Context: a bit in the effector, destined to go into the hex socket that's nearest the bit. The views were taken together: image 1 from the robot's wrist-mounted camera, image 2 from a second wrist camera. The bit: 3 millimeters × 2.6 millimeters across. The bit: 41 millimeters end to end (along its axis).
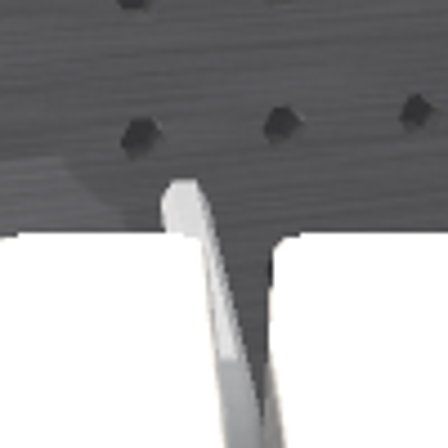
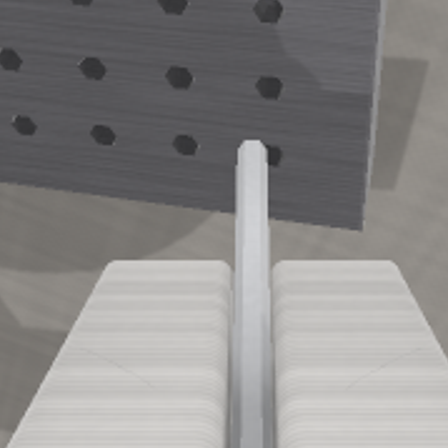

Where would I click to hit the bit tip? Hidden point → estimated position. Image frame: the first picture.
[183, 201]
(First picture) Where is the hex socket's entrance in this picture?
[144, 140]
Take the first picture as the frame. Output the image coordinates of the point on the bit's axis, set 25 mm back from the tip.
[223, 392]
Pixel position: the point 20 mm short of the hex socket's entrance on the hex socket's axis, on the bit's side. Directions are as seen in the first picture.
[230, 245]
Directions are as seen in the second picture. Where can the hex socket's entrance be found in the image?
[270, 87]
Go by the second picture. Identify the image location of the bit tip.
[252, 149]
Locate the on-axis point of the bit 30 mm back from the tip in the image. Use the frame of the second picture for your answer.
[251, 407]
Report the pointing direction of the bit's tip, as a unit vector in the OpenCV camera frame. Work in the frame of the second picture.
[0.00, -0.59, 0.81]
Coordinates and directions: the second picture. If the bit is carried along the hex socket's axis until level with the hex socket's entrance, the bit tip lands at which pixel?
[272, 85]
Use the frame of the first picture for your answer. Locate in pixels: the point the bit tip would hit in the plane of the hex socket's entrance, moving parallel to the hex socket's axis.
[139, 146]
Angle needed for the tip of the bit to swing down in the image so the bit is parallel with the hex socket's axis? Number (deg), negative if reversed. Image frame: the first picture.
1
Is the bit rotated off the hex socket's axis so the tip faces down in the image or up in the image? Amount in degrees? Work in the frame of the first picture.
Up, 1°
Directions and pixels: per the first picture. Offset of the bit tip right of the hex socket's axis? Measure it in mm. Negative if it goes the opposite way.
-0.3
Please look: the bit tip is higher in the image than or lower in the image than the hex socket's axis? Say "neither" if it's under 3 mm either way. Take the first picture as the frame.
neither
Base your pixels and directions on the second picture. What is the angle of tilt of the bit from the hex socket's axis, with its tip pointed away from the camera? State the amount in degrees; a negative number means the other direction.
4
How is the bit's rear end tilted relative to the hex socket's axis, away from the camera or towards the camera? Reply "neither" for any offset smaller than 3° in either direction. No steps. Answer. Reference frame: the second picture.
Towards
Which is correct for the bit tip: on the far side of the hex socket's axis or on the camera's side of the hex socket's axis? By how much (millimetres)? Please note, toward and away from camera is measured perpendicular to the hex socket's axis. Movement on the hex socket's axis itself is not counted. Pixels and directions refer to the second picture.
Camera's side, 0.4 mm
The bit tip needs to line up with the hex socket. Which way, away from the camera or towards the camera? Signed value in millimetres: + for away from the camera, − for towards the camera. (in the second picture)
0.4
